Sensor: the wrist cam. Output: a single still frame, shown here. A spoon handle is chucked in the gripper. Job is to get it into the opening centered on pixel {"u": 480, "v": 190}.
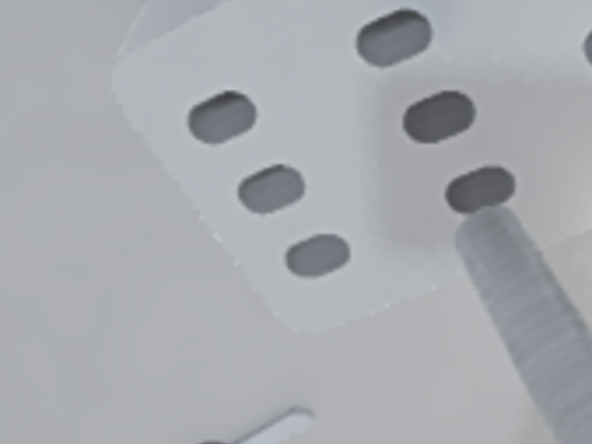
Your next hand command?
Tilt the spoon handle's rear end 12° left and 11° away from the camera, pivoting on its leading end. Twist it 3° clockwise, as seen from its rear end. Move the spoon handle 1.2 cm away from the camera. Then guide it straight in.
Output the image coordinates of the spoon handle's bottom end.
(479, 222)
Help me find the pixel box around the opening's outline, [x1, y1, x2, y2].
[445, 165, 515, 214]
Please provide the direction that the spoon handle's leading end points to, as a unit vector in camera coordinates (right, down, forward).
[-0.22, -0.44, 0.87]
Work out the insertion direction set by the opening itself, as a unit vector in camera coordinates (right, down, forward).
[-0.02, -0.62, 0.78]
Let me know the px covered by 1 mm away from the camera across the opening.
4.3
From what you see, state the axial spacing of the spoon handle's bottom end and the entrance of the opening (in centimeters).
2.7
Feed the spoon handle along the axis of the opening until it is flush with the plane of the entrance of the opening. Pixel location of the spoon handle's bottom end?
(474, 139)
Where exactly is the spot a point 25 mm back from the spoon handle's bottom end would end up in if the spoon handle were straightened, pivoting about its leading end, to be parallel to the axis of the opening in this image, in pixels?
(484, 319)
